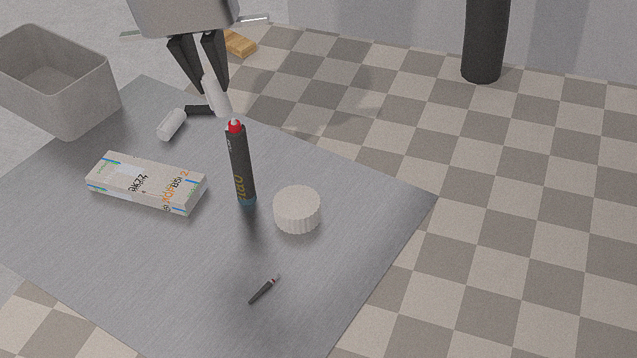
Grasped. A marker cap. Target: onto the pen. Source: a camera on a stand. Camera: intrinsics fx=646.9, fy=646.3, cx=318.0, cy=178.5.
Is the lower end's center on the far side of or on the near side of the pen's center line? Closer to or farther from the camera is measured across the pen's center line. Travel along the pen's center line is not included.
Far side
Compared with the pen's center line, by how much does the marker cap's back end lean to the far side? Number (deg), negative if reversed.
+3
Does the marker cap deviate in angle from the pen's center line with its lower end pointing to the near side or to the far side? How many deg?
Near side, 3°
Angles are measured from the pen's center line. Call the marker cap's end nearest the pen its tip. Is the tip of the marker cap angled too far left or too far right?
Too far right
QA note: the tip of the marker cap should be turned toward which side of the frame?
Left
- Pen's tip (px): (233, 119)
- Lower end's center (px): (224, 111)
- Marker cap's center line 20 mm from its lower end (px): (218, 95)
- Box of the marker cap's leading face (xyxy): [215, 106, 233, 117]
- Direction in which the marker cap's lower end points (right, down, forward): [0.19, 0.70, 0.69]
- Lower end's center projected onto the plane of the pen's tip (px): (224, 114)
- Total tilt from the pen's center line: 8°
